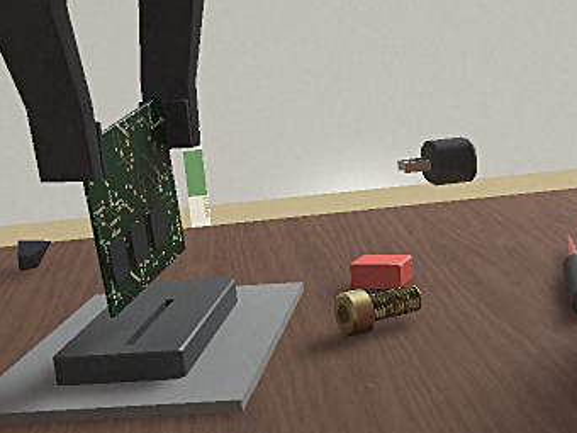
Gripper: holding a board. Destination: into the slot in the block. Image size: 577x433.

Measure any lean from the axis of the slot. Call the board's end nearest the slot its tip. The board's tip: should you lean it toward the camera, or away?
toward
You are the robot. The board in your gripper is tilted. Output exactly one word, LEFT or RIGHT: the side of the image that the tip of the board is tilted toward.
RIGHT
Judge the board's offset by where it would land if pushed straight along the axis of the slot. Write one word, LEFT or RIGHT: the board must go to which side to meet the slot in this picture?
LEFT
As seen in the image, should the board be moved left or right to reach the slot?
Left
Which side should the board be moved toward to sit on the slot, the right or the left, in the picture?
left
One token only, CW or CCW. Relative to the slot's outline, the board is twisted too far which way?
CW
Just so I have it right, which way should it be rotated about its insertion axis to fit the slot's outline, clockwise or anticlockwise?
Anticlockwise
